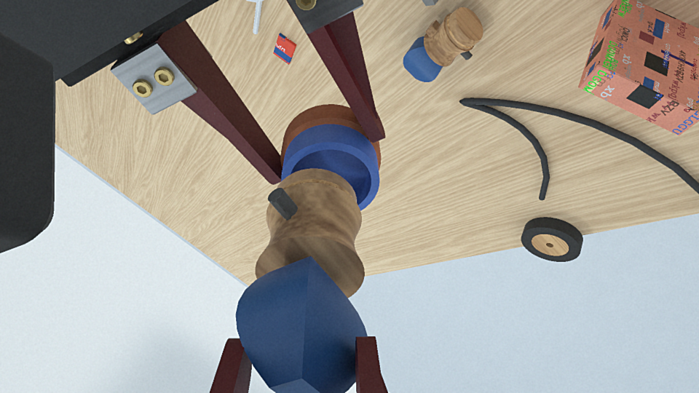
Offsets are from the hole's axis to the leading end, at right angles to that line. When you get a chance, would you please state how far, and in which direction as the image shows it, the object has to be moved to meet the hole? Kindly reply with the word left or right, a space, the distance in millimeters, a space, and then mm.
right 4.9 mm
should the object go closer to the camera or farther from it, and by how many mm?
closer to the camera, 3.1 mm
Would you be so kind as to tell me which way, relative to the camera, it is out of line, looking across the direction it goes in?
Away from the camera
